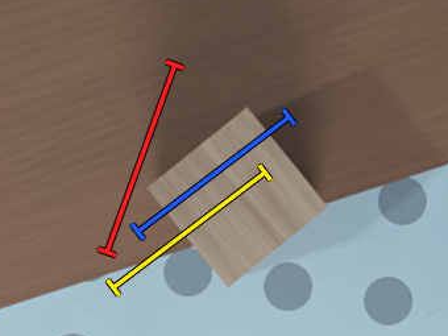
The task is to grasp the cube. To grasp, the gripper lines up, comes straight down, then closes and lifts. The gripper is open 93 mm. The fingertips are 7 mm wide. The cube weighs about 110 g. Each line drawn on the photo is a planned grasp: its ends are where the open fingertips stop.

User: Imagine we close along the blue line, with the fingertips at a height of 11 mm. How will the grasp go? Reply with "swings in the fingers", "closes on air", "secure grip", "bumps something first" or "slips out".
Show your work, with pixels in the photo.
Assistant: Open fingertips: (137, 231) and (288, 117)
Way in: clear.
The fingers overlap it by 46 mm from their tips.
Width at the pads: 57 mm
Once gripped, the pads press on it head-on.
Weight: about 110 g
Center of mass: (237, 198), 17 mm horizontally from the middle of where it's gripped
The pads can hold that.
Answer: secure grip
